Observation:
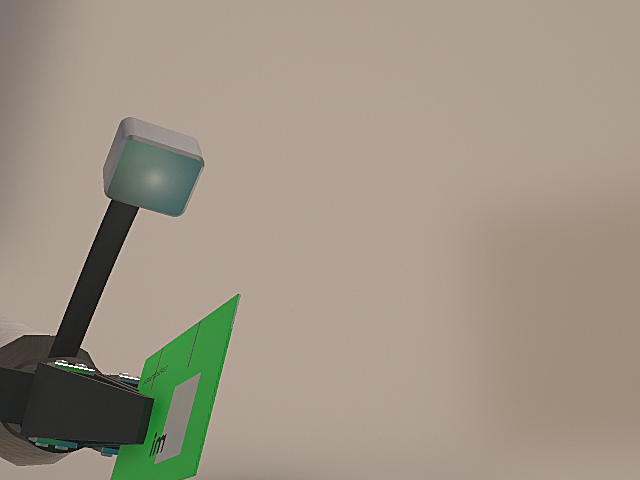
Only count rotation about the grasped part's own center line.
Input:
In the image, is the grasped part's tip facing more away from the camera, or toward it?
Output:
Toward
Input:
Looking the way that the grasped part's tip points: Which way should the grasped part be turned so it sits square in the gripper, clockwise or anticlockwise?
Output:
Clockwise
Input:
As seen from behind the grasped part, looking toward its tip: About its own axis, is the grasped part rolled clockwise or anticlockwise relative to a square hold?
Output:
Anticlockwise
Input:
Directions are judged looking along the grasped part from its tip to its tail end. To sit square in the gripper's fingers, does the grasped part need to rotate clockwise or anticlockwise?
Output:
Anticlockwise
